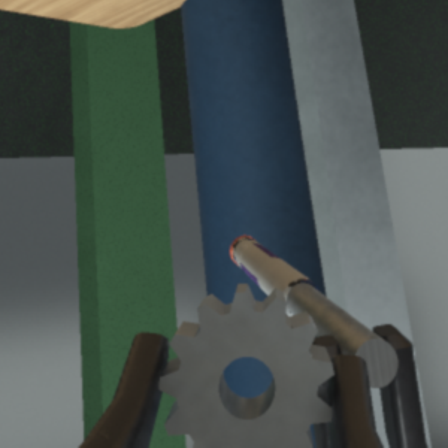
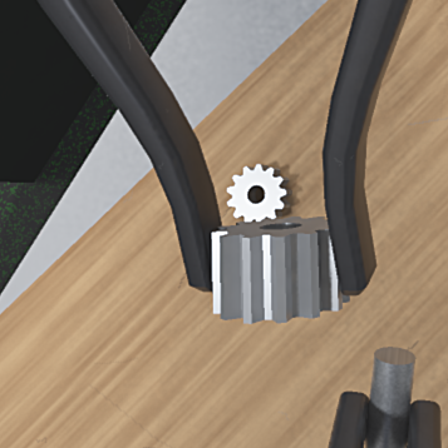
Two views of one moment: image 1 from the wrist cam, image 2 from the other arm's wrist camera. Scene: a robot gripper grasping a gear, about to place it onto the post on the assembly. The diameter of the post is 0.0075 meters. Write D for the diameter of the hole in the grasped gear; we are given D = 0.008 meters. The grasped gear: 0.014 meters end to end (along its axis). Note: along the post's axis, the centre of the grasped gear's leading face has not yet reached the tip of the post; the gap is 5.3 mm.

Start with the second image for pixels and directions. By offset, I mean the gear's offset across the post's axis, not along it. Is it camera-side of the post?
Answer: No.
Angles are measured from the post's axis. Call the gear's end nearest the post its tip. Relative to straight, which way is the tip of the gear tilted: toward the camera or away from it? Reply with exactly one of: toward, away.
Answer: toward
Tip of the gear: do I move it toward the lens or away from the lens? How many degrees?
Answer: Away from the lens, 5°
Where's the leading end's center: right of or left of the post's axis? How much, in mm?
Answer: 21.3 mm left
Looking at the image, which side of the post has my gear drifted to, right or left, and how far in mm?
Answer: Left, 21.3 mm
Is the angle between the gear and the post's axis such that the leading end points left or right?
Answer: right
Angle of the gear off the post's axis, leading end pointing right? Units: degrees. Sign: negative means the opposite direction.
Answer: 8
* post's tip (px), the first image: [376, 363]
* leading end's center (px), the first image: [248, 369]
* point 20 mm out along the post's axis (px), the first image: [415, 396]
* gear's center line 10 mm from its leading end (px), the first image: [247, 382]
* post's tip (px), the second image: [394, 355]
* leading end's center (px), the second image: [282, 304]
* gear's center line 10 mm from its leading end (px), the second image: [281, 249]
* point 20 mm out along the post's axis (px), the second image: [406, 243]
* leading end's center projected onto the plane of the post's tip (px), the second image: [279, 333]
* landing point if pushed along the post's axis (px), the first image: [244, 361]
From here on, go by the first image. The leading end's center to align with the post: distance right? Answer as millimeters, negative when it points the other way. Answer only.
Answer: 22.0
